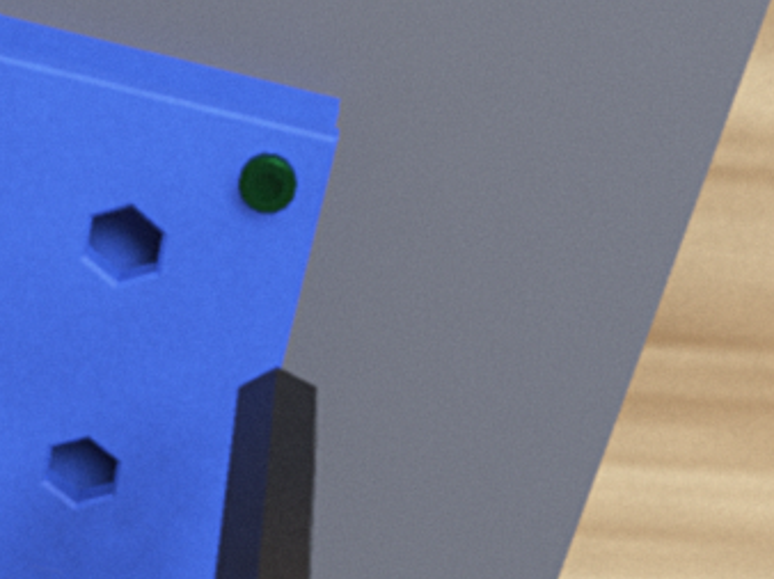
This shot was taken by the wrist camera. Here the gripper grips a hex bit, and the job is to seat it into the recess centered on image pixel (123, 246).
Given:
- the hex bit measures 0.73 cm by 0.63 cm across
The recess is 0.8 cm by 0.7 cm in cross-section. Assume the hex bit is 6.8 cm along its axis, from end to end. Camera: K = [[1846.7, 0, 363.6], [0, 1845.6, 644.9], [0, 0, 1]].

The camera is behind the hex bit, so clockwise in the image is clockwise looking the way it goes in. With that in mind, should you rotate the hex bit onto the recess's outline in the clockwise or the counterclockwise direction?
Rotate it in the clockwise direction.
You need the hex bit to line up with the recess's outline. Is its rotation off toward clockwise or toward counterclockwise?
It's off toward counterclockwise.
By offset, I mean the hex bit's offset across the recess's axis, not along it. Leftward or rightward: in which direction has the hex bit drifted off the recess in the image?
Rightward
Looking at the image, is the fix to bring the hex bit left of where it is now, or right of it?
The fix is to bring it left.
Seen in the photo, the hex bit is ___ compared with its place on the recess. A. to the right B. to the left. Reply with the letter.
A
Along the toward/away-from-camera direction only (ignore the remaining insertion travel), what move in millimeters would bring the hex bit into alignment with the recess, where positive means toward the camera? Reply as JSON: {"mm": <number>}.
{"mm": -4.7}
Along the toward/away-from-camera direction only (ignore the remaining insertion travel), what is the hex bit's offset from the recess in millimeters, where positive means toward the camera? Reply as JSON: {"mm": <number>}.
{"mm": 4.7}
